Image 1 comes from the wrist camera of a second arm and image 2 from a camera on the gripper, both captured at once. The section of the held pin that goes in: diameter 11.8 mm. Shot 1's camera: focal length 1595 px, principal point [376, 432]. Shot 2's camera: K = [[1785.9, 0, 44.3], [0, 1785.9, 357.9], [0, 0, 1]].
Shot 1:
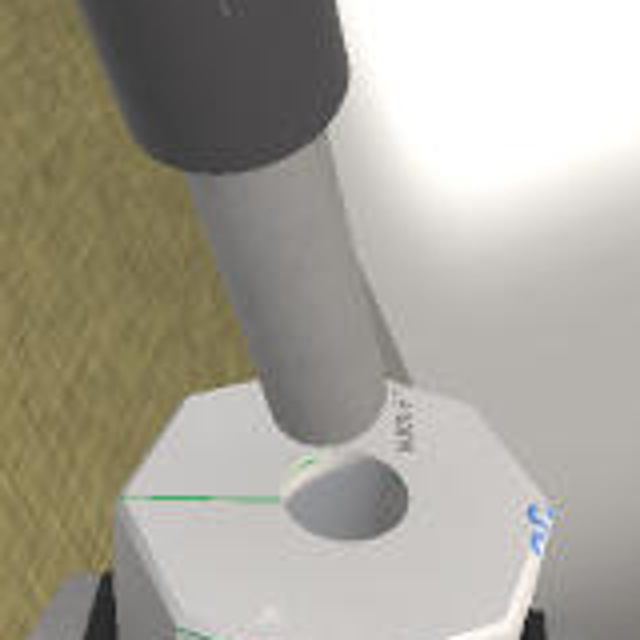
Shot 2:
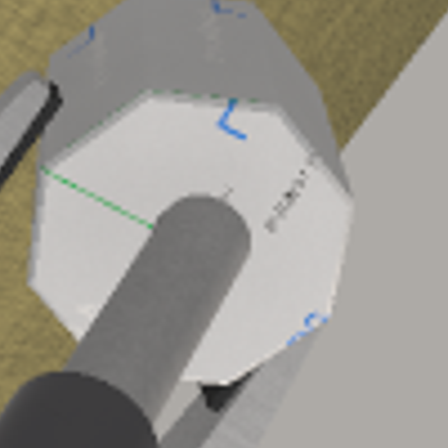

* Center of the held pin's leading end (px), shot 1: [327, 395]
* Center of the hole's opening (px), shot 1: [345, 494]
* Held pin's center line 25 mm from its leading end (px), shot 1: [281, 240]
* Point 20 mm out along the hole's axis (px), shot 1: [364, 341]
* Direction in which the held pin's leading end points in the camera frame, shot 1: [0.13, 0.51, 0.85]
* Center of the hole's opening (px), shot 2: [198, 243]
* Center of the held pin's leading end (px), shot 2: [205, 236]
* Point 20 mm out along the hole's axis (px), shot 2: [206, 313]
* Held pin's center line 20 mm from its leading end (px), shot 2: [154, 320]
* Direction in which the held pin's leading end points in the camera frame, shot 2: [0.37, -0.54, 0.76]
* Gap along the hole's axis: 9.1 mm
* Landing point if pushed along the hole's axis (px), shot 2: [202, 206]
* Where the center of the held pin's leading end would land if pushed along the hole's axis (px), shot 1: [320, 461]

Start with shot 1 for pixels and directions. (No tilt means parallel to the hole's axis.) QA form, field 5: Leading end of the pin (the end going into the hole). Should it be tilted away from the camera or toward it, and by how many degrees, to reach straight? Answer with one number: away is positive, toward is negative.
-17°

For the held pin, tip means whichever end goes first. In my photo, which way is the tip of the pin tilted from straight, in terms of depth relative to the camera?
Away from the camera

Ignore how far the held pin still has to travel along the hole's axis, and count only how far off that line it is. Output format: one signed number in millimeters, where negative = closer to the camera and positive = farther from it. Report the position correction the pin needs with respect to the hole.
-4.3

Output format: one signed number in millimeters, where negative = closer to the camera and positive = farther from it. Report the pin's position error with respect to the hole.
4.3

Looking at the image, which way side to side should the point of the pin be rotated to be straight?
Left

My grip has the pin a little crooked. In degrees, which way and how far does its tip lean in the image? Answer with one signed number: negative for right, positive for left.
-12°

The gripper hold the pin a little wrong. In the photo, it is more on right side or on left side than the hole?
Left side

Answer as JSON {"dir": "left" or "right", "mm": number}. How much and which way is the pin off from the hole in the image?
{"dir": "left", "mm": 2.9}

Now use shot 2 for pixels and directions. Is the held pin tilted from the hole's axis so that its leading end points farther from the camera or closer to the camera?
Closer

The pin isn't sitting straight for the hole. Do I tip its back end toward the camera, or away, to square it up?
Toward

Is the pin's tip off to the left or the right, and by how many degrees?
The right, 21°
